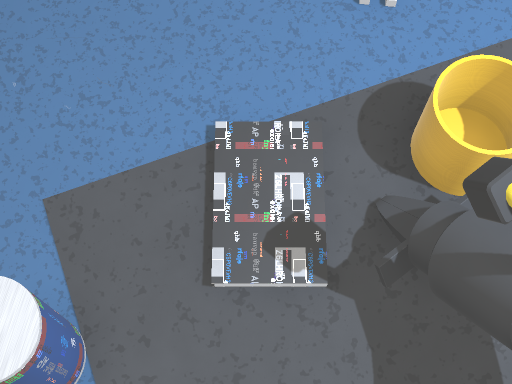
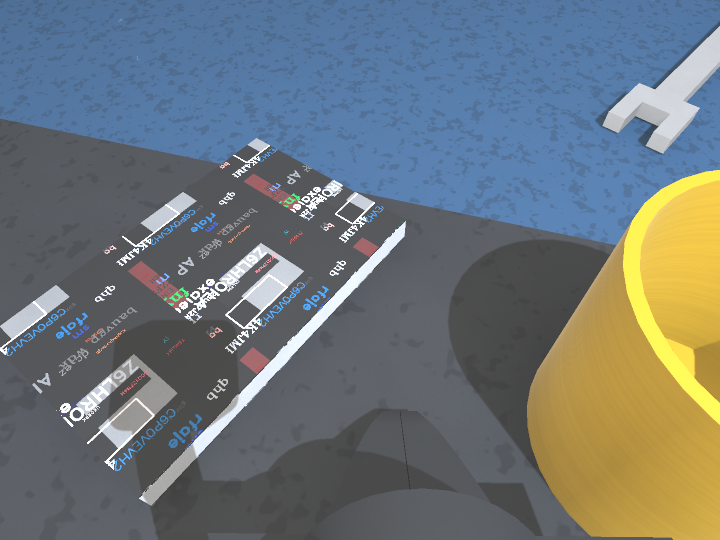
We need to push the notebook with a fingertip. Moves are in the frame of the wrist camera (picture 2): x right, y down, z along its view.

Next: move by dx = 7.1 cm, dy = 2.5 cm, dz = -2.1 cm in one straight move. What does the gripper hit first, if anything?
The mug
